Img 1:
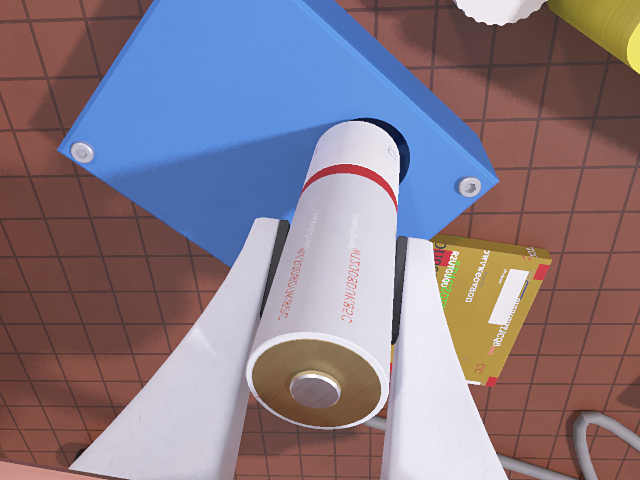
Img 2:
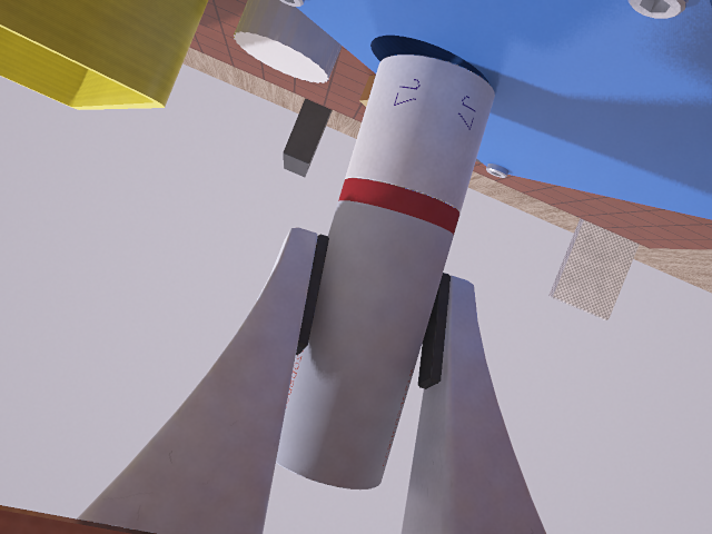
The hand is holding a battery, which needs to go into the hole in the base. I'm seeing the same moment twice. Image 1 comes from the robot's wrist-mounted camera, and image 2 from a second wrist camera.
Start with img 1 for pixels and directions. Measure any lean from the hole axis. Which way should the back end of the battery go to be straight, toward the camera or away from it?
Toward the camera, by 1.9°.

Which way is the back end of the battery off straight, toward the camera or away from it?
Away from the camera, by 1.9°.

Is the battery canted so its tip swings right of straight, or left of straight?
Right

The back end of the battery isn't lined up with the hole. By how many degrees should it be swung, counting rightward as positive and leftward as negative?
+5.4°

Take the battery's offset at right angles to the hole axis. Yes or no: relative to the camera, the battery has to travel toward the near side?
No

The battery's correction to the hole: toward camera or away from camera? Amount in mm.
Away from camera, 0.7 mm.
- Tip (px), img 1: (356, 160)
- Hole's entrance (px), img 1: (364, 160)
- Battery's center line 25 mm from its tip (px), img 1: (346, 216)
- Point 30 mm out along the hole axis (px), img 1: (367, 225)
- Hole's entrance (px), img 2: (429, 68)
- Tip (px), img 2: (436, 80)
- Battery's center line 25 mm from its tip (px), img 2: (396, 216)
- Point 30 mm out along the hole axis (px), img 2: (364, 228)
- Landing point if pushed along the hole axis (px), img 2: (439, 74)
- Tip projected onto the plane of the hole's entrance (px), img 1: (356, 158)

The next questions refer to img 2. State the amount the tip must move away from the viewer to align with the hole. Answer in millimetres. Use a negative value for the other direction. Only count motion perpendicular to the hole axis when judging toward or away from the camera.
-0.9

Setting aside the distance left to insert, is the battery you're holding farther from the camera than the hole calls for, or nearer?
Farther
